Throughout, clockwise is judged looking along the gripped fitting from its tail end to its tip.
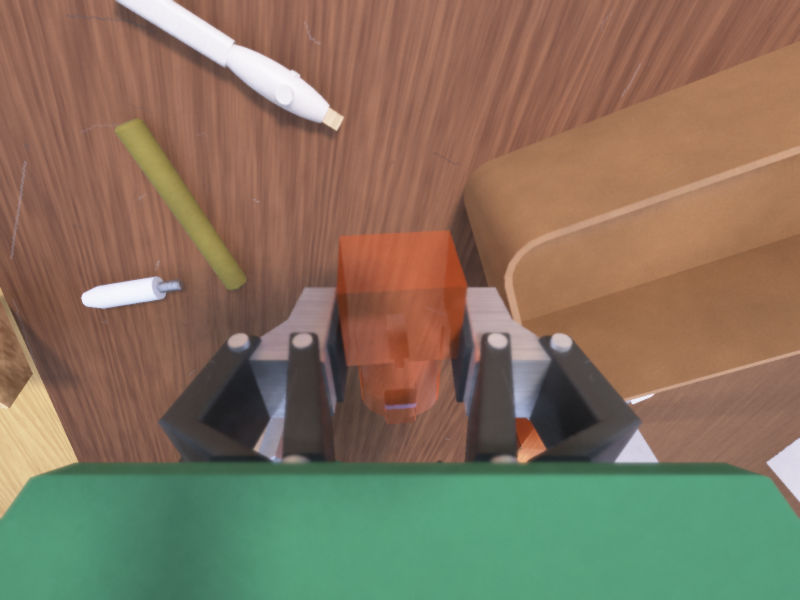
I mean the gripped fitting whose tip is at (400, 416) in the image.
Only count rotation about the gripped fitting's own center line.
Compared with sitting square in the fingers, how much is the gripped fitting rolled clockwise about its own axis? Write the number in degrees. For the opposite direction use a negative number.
-5
